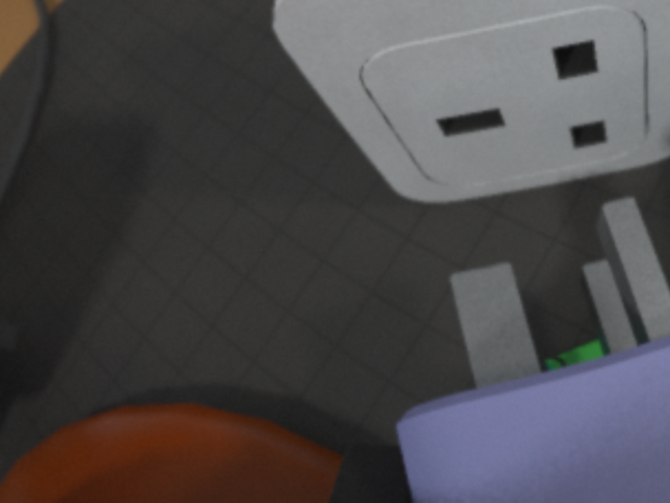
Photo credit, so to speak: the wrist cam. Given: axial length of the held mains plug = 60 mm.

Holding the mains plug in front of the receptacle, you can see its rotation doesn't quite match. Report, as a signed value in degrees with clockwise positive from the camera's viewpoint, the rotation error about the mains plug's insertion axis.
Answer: +11 degrees
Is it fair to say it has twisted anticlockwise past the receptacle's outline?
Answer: No
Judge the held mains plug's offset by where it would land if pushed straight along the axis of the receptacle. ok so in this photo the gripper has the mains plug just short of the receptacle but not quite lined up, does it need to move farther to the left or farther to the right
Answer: farther to the right
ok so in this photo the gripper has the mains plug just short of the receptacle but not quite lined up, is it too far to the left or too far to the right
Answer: too far to the left
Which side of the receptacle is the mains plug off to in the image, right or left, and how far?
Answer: Left, 0.9 mm
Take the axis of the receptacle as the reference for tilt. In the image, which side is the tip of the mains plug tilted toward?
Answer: Left
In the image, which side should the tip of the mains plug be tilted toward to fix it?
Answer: Right
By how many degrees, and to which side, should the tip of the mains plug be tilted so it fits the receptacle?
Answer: 8° to the right
